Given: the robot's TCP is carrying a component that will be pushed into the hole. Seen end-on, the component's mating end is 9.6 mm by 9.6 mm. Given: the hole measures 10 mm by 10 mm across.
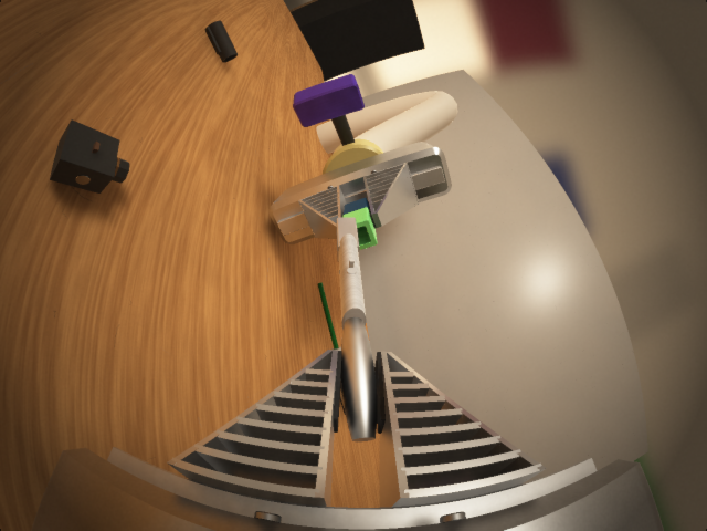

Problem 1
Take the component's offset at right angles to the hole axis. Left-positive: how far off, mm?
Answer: 7.2 mm

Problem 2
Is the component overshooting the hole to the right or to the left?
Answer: left

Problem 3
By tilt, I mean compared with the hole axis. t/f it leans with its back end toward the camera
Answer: false

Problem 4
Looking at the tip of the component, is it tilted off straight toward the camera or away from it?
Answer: Toward

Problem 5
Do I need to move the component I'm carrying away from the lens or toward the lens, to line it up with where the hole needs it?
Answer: I need to move it away from the lens.

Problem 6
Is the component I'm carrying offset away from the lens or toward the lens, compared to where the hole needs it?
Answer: It's offset toward the lens.

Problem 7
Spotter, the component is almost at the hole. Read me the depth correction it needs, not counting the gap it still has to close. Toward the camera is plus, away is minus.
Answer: -7.3 mm

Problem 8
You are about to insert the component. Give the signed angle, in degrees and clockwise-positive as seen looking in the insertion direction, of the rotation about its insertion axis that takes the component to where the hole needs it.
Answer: -22°

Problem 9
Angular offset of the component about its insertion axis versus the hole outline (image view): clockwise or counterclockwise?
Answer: clockwise

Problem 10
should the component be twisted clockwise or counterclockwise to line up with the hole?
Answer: counterclockwise

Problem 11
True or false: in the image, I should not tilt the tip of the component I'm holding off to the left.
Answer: True

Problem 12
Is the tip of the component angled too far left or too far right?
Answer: Too far left
